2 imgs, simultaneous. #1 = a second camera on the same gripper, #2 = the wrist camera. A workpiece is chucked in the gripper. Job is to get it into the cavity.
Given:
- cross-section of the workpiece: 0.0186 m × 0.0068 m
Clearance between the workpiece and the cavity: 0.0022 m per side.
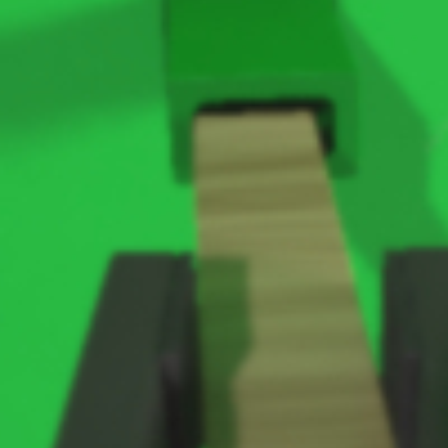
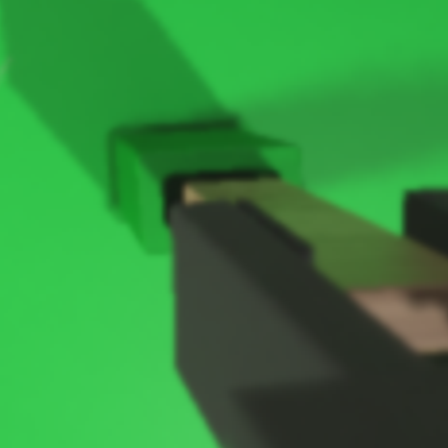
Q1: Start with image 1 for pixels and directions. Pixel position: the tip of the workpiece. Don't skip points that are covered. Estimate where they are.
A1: [253, 133]
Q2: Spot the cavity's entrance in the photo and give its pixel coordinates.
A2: [265, 129]
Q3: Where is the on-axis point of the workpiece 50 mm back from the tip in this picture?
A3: [276, 304]
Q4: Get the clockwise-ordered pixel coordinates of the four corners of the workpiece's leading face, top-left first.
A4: [196, 119], [308, 114], [308, 147], [198, 152]
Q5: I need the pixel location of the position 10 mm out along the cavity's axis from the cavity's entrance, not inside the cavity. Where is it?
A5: [269, 156]
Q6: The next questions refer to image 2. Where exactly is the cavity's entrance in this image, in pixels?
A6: [223, 199]
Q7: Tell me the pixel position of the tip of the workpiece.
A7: [235, 199]
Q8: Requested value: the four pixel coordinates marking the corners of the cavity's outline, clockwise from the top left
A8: [159, 173], [281, 166], [283, 226], [163, 233]
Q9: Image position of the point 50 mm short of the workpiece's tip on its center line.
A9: [312, 250]
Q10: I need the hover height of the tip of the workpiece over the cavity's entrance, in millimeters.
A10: 1.1 mm
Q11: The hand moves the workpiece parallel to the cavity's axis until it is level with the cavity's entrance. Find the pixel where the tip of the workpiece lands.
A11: [233, 199]
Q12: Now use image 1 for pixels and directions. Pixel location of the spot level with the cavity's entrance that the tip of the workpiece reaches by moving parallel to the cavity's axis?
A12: [252, 130]
